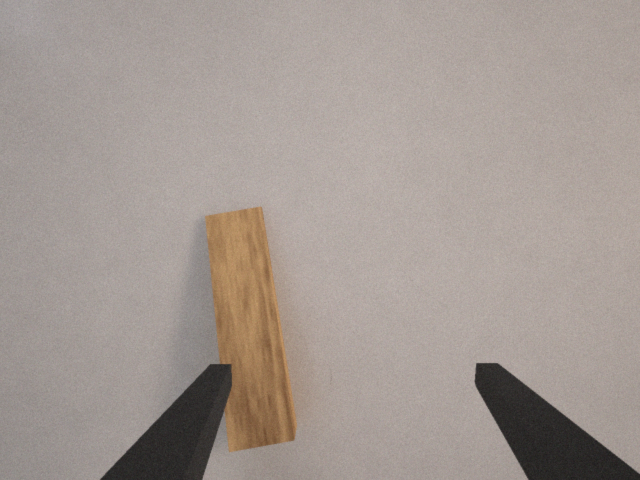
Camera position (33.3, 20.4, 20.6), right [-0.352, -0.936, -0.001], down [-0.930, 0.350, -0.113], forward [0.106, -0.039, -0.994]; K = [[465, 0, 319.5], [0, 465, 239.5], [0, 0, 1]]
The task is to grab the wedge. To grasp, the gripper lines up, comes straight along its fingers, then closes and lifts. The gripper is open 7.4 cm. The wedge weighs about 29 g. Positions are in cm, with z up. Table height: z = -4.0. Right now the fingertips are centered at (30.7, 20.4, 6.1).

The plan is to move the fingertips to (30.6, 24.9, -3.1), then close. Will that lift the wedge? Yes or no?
Yes
